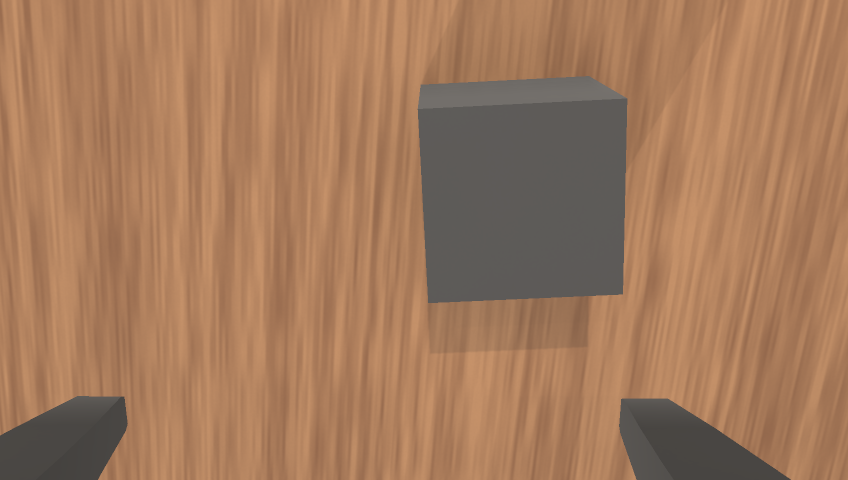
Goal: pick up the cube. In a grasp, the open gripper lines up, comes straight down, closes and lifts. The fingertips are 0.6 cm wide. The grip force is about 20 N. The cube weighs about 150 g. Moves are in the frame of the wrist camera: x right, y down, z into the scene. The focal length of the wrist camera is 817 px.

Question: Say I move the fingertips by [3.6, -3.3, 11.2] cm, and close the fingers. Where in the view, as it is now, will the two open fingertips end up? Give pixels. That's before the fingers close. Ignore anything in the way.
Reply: [378, 227] and [651, 227]

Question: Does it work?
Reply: Yes.

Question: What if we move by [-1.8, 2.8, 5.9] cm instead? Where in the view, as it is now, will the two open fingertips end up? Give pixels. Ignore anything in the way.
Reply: [139, 477] and [485, 479]

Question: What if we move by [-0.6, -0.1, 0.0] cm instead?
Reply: [87, 406] and [581, 408]

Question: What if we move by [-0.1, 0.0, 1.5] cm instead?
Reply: [149, 393] and [594, 395]
